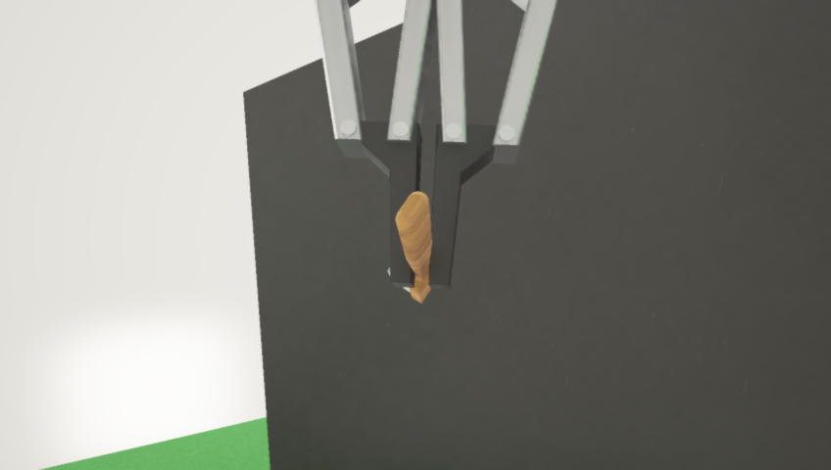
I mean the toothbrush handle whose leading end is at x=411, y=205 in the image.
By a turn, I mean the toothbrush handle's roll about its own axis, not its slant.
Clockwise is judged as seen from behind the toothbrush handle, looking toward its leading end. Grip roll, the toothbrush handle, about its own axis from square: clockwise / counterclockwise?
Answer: counterclockwise
